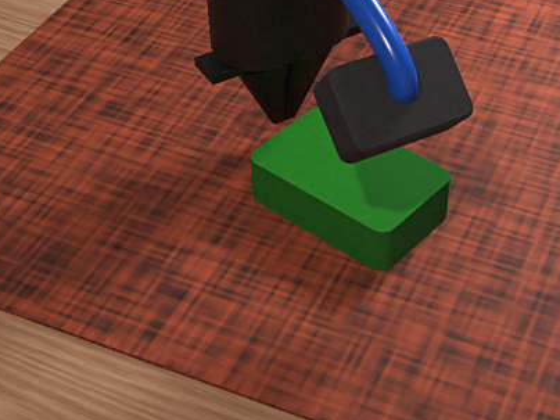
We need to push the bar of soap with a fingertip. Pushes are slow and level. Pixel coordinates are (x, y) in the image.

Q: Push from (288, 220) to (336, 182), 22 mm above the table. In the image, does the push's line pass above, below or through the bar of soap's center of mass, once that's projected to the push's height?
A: Through it

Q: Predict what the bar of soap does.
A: It slides along with almost no turn.
